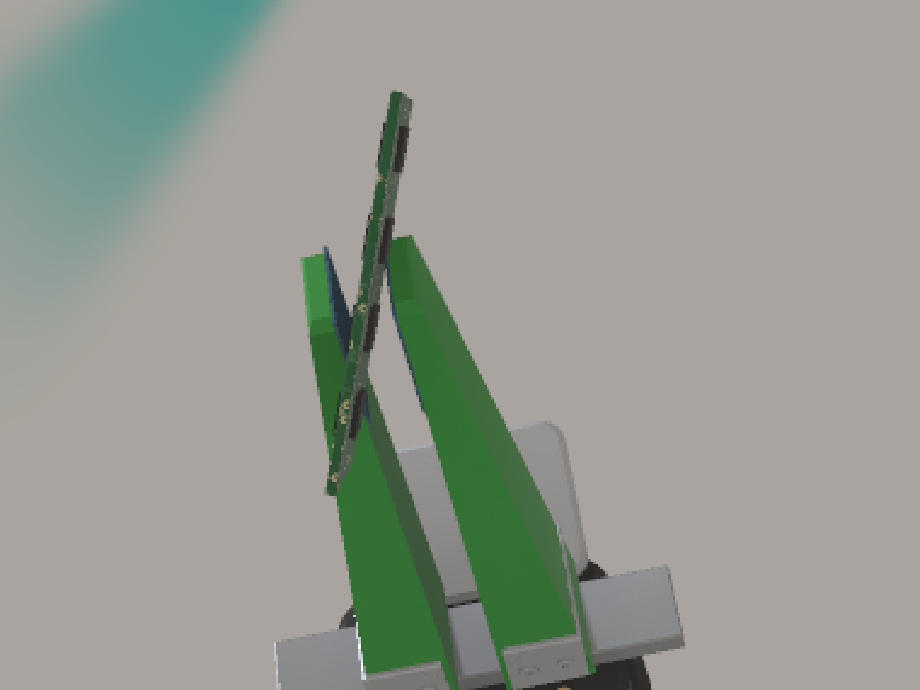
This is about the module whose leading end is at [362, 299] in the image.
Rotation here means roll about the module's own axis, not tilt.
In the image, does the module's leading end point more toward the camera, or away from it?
toward
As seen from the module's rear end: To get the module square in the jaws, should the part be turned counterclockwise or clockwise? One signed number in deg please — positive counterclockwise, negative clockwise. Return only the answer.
-22
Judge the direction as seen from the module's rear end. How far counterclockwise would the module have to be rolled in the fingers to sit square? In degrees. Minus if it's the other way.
-22
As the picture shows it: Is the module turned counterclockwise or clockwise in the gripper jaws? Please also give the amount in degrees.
clockwise, 22 degrees
